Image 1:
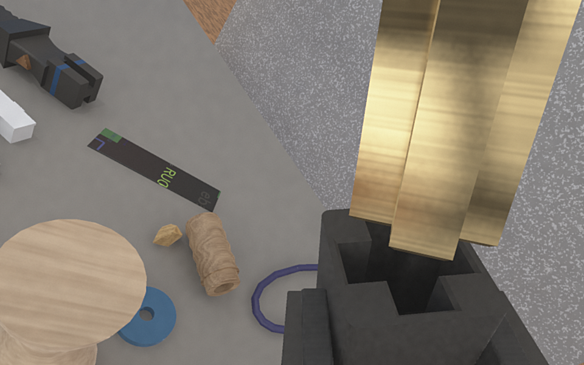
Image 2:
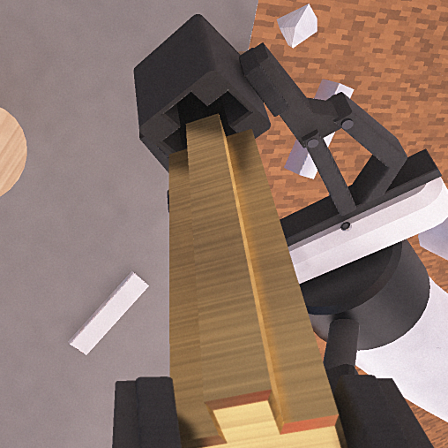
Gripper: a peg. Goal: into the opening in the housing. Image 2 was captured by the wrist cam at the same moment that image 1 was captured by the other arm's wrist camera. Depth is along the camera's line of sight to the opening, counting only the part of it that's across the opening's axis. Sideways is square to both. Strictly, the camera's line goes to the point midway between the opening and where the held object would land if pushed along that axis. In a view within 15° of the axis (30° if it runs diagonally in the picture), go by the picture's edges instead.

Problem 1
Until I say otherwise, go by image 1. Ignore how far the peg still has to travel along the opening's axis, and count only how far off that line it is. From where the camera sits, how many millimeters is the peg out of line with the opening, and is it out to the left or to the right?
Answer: 1.1 mm, to the right

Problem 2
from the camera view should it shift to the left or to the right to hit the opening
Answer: to the left

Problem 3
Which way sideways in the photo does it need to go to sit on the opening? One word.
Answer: left

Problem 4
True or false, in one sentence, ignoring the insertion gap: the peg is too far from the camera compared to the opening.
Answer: False, it is not too far from the camera.

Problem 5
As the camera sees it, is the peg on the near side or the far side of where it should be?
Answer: the near side

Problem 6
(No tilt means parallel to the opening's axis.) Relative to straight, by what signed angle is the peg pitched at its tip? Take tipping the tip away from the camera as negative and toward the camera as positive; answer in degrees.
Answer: +16°

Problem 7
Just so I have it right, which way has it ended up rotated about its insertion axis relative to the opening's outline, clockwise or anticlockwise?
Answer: Clockwise

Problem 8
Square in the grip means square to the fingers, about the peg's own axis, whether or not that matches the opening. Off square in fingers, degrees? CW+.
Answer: -22°

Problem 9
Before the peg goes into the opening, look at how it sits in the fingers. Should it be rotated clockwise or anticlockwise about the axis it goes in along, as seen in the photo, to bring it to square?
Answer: It should be rotated clockwise.

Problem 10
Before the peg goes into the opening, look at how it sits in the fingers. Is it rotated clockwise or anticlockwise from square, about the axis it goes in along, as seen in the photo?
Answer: It's rotated anticlockwise from square.
